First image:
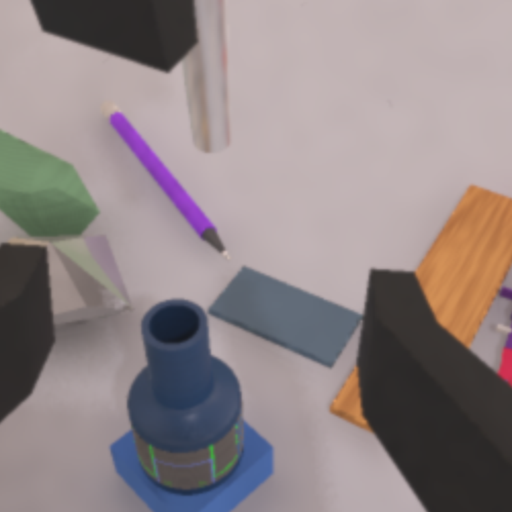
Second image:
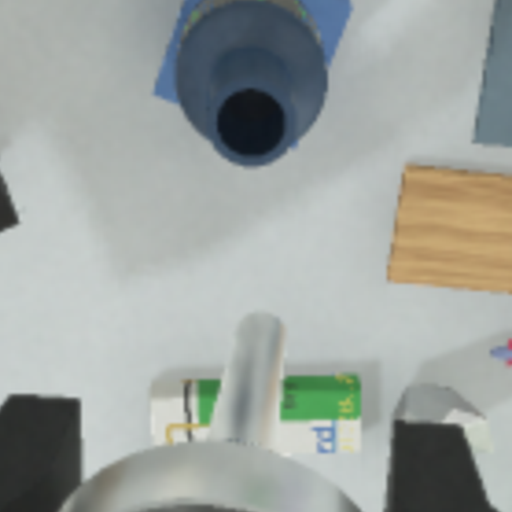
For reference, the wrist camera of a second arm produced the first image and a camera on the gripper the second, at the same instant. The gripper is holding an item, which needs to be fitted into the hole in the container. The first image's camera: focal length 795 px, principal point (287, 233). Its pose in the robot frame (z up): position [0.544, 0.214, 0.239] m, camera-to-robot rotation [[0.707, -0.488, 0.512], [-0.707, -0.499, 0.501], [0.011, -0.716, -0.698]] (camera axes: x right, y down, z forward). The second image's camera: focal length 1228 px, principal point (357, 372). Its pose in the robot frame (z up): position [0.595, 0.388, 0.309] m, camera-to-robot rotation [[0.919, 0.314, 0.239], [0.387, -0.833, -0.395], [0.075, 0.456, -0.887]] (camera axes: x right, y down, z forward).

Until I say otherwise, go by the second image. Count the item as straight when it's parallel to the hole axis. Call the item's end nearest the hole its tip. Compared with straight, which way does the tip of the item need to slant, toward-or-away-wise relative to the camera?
Away from the camera
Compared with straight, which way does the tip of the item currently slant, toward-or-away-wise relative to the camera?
Toward the camera
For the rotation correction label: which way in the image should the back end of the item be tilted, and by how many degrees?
Right, 5°
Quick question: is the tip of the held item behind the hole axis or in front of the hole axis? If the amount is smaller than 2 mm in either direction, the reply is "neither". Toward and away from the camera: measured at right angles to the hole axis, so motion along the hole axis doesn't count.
Behind
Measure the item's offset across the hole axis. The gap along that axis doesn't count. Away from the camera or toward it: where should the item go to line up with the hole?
Toward it
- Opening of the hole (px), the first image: (174, 323)
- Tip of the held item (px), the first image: (211, 140)
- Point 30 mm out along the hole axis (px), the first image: (163, 242)
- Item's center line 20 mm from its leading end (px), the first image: (204, 59)
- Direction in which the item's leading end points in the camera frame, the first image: [-0.01, 0.65, 0.76]
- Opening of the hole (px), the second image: (251, 123)
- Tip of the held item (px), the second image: (261, 333)
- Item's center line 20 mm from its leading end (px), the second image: (249, 401)
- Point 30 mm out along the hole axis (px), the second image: (251, 172)
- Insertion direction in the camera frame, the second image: [-0.08, -0.46, 0.89]
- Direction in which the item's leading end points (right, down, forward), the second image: [0.01, -0.49, 0.87]
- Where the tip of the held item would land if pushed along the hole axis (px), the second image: (259, 194)
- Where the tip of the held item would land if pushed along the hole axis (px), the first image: (225, 337)
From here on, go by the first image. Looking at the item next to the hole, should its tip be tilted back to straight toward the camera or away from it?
Its tip should be tilted back toward the camera.
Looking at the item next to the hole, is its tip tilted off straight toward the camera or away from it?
Its tip is tilted off away from the camera.
